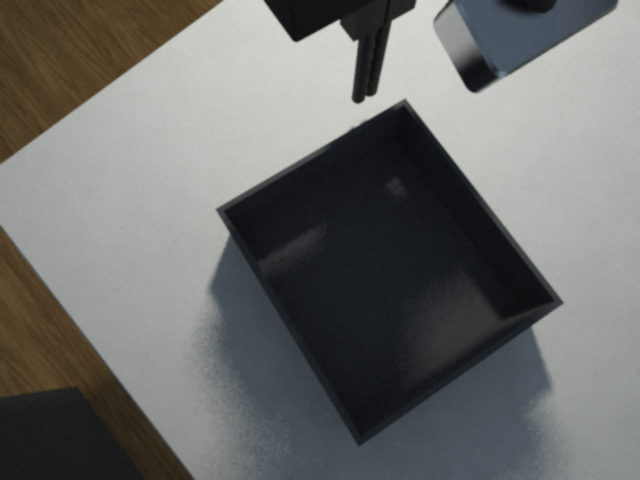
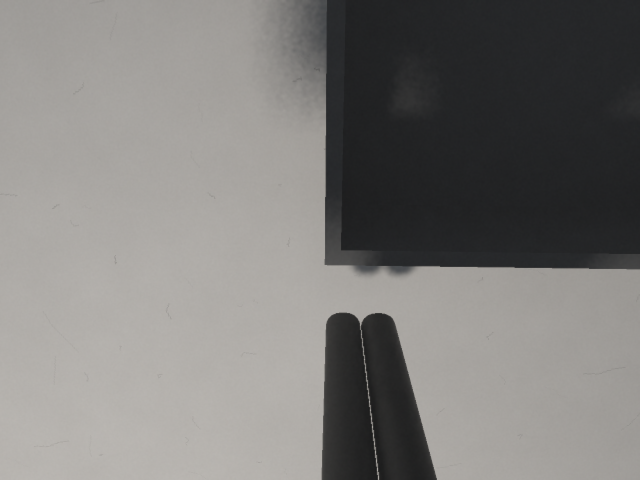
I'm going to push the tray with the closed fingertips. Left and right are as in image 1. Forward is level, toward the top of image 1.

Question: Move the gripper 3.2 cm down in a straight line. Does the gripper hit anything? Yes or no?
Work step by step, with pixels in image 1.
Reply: Path of the gripper's tip: (364, 95) to (360, 116)
Height above the table: 2.5 cm to -0.7 cm
After 2.6 cm, a finger hits the table at (360, 118).
Answer: Yes
